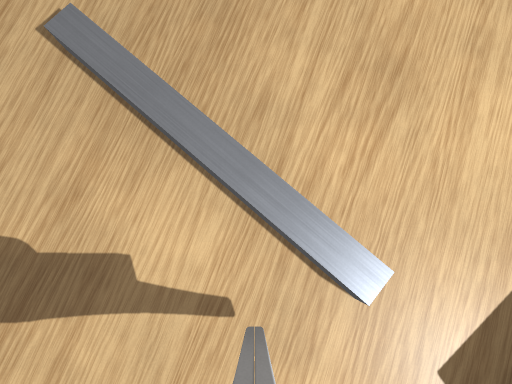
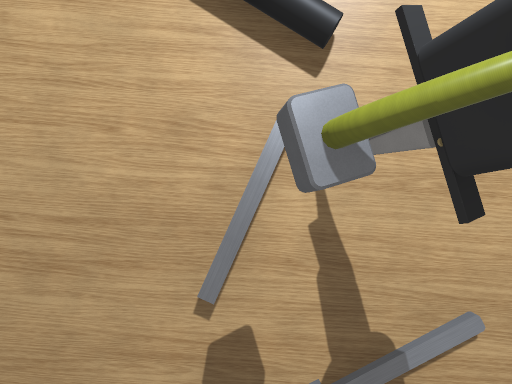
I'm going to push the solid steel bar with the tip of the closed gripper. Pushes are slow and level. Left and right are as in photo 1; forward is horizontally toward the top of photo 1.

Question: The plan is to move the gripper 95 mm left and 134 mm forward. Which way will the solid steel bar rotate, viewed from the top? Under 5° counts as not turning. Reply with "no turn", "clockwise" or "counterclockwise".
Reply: no turn

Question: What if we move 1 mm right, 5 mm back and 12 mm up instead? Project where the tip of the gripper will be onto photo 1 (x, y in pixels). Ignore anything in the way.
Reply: [257, 358]
